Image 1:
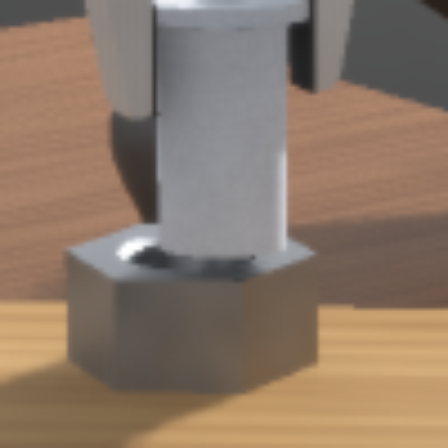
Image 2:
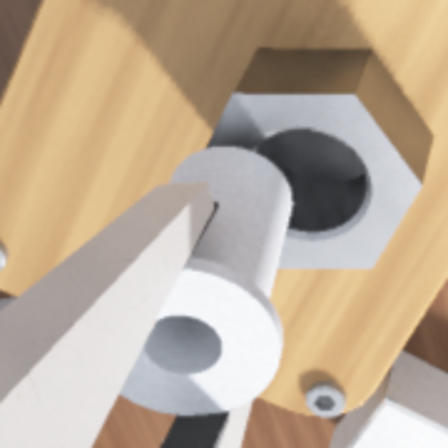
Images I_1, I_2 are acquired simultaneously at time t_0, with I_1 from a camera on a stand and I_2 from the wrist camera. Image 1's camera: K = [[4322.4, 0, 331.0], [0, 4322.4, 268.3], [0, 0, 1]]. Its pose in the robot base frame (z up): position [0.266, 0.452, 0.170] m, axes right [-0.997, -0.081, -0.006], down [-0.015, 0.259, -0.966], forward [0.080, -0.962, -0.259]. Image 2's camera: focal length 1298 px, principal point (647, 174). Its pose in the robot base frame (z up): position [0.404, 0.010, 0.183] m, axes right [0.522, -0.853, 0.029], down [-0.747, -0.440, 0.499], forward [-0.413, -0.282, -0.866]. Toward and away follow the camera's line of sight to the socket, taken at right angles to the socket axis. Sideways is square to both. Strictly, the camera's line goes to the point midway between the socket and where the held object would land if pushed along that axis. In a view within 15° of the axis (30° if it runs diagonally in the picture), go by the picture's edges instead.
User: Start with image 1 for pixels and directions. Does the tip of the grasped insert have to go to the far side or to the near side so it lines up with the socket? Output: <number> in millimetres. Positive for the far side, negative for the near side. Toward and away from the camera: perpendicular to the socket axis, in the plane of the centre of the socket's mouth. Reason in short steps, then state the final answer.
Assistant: Image 1: leading end at (222, 245), socket at (190, 251)
Image 2: leading end at (230, 197), socket at (305, 185)
Let g be the gap along the axis, d the offset away from image 1's camera, and s the offset to the right in image 1
s ≈ 3.4 mm
In image 1 it looks 0.6 mm out along the axis: 0.97 g + 0.26 d = 0.6
In image 2 it looks -7.3 mm across the axis (right is positive): 1.0 d = -7.3
Solving: g = 2.6 mm, d = -7.3 mm
So: 7.3

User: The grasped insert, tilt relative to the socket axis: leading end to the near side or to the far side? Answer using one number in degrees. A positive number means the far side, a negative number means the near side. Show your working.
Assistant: If it were straight, the grasped insert would be seen about 75° from end-on
It's seen about 80° from end-on
Its back end leans 80 - 75 = 5° to the far side, so its leading end points to the near side
So: -5

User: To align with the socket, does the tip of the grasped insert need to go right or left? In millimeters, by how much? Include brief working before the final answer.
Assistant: Leading end at (222, 245), socket at (190, 251)
Gap along the axis ≈ 2.5 mm
Pushed straight in, it lands at (223, 268)
Its miss has a component of 32.0 px right
Scale that way ≈ 9.27 px/mm
Offset = 32.0 / 9.27 = 3.5 mm
So: Left, 3.5 mm
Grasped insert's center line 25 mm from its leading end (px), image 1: (221, 13)
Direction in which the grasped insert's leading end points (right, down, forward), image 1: [0.00, 0.98, 0.19]
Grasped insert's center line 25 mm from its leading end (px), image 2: (186, 334)
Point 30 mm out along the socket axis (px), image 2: (243, 340)
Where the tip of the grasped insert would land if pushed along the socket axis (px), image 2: (236, 186)

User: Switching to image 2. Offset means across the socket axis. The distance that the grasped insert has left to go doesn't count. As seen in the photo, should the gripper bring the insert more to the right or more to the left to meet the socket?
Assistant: It should bring it more to the right.
